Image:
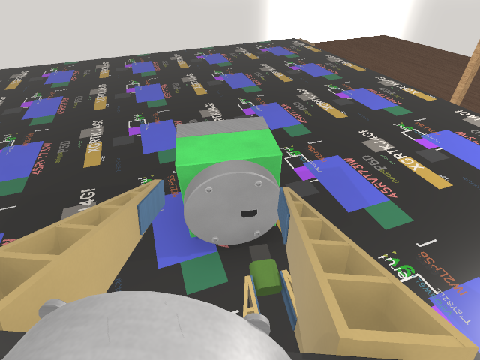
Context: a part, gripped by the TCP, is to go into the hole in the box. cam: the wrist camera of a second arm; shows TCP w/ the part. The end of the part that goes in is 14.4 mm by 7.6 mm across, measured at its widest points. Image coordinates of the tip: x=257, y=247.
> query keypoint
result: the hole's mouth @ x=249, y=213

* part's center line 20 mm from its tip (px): x=263, y=269
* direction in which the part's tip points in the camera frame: [-0.16, -0.62, 0.76]
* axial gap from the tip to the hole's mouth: 38.2 mm
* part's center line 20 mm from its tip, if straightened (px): x=263, y=269
